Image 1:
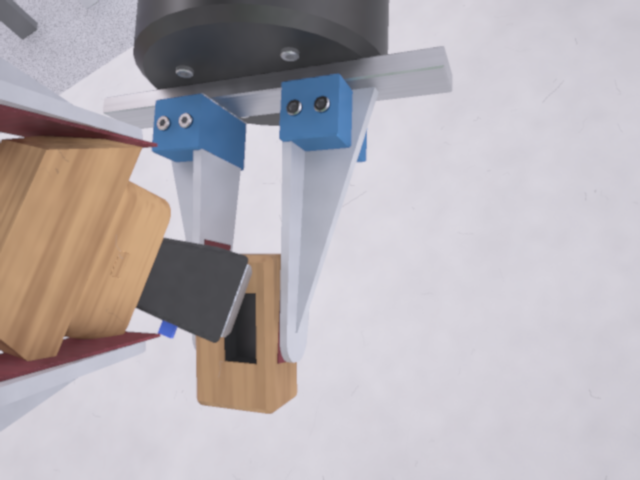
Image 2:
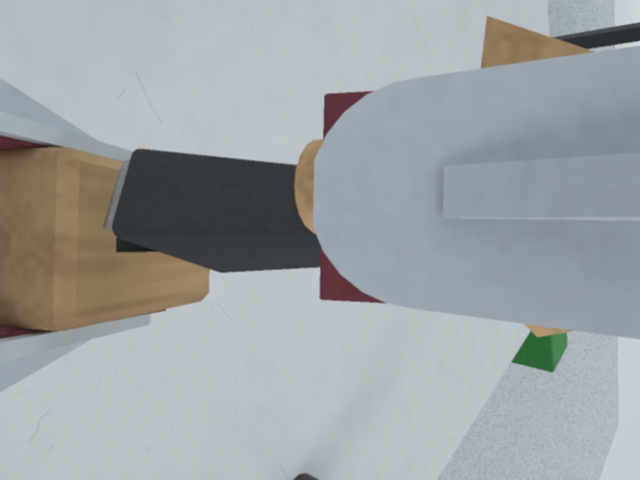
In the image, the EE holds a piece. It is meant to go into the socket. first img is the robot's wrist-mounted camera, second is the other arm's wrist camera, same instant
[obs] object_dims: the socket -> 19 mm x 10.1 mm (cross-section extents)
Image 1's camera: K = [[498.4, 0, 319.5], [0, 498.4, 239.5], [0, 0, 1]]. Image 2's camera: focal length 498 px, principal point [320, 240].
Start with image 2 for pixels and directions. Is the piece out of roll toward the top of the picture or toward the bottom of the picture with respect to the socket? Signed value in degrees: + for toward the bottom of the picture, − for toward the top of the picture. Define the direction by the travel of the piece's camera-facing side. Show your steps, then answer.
Across its tip, its midline runs from [148, 242] to [161, 190]
Matched to the socket, that would run from [153, 243] to [156, 188]
So it's rolled about 15° toward the top of the picture
Final answer: -15
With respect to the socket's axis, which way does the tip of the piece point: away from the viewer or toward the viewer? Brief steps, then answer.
If it were straight, the piece would be seen about 57° from end-on
It's seen about 41° from end-on
Its back end leans 57 - 41 = 16° toward the viewer, so its tip points away from the viewer
Final answer: away
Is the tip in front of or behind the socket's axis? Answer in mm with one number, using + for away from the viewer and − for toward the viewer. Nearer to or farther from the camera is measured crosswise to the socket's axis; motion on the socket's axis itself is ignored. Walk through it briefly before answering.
Image 2: tip at [155, 216], socket at [152, 222]
Image 1: tip at [228, 297], socket at [239, 327]
Let g be the gap along the axis, d the offset away from image 2's camera, and s the offset downward in image 2
s ≈ -1.0 mm
In image 2 it looks 0.3 mm out along the axis: 0.84 g + 0.55 d = 0.3
In image 1 it looks -8.2 mm across the axis (down is positive): 0.96 d - 0.28 s = -8.2
Solving: g = 6.1 mm, d = -8.8 mm
Final answer: -8.8
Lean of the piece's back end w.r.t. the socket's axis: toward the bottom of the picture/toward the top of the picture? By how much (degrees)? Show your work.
Tip at [155, 216]
20 mm back along its center line: [261, 218]
If it were straight, that would be at [281, 217]
The difference has a component of 1.5 px toward the bottom of the picture
At about 7.46 px/mm, that's 1.5 / 7.46 = 0.2 mm
Its back end leans asin(0.2 / 20) = 1° that way, so its tip points toward the top of the picture
Final answer: 1° down
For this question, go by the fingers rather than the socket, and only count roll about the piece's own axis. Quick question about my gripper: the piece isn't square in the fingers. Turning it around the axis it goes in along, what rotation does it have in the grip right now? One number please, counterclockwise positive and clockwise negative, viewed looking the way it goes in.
-15°
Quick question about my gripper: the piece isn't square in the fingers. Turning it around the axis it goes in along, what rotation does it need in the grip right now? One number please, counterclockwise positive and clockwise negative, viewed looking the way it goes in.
15°
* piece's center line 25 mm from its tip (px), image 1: [165, 277]
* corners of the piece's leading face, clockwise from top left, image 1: [227, 264], [252, 272], [230, 332], [205, 322]
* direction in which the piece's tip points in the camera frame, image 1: [0.38, 0.27, 0.88]
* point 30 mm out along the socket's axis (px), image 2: [324, 224]
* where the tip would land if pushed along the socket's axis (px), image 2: [119, 215]
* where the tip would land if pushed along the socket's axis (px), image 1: [241, 295]
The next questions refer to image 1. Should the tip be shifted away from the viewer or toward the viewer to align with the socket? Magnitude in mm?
2.9 mm away
